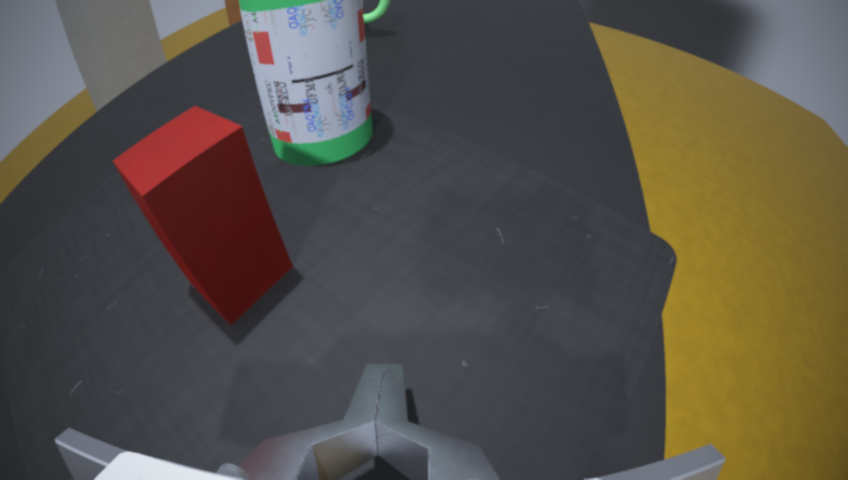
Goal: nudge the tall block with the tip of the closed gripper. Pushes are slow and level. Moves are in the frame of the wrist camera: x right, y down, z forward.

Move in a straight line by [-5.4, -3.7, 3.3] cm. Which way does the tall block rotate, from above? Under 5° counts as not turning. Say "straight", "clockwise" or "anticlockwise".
anticlockwise

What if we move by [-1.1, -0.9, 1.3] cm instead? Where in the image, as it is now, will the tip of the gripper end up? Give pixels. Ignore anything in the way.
[354, 338]

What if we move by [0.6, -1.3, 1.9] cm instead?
[408, 325]
